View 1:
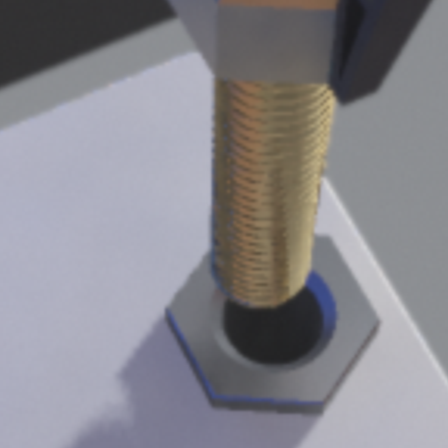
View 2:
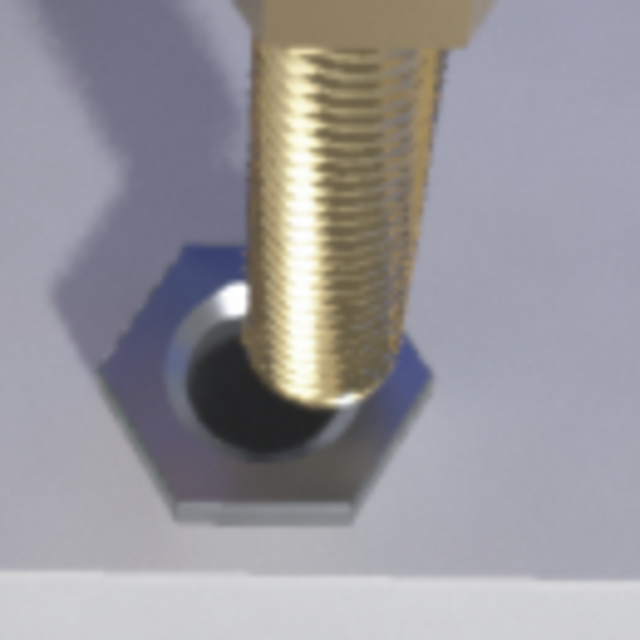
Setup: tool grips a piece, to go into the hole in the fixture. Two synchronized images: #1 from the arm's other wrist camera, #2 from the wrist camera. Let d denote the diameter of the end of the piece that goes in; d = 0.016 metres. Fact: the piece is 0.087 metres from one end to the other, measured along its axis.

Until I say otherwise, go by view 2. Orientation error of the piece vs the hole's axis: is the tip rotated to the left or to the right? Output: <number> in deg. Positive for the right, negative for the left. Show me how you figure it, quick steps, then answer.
Tip at (322, 338)
50 mm back along its center line: (347, 62)
If it were straight, that would be at (347, 62)
The difference has a component of 0.0 px to the right
At about 12.34 px/mm, that's 0.0 / 12.34 = 0.0 mm
Its back end leans asin(0.0 / 50) = 0° that way
Answer: 0
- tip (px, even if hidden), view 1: (258, 264)
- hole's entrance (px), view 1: (273, 313)
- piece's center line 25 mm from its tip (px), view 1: (265, 186)
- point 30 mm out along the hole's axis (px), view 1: (283, 226)
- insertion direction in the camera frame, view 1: [0.02, 0.43, 0.90]
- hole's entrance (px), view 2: (265, 371)
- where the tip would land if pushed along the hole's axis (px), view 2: (319, 371)
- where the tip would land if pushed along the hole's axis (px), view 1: (256, 286)
